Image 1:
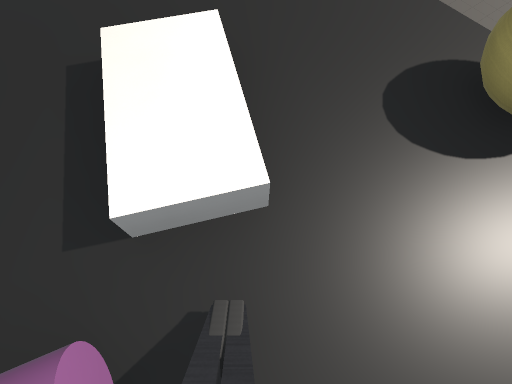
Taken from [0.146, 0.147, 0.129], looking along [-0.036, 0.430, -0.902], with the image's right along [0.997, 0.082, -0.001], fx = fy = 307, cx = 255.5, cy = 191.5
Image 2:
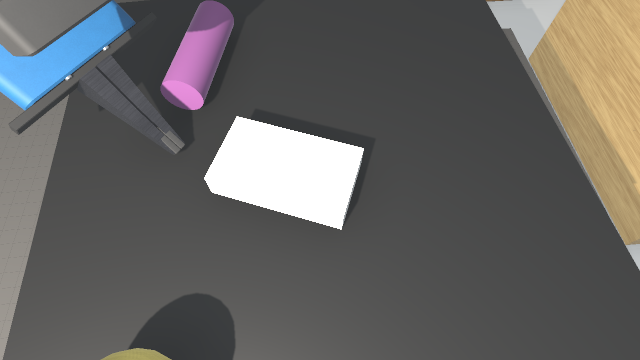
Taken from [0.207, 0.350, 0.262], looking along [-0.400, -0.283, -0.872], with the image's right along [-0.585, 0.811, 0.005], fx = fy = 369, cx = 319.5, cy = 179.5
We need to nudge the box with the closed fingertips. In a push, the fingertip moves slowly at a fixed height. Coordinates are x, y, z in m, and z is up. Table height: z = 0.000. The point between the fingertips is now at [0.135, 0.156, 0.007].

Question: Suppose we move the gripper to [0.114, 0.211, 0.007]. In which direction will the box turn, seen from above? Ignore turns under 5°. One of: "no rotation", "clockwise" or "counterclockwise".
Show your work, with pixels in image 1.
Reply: The push goes from [229, 309] to [197, 175].
In image 1, it goes mostly up.
The center of mass is at [179, 111]. Projected to the push's height, it's at [181, 118].
The push's line passes through the center of mass.
Pushing up, through the center of mass, slides it with almost no turn.
Answer: no rotation
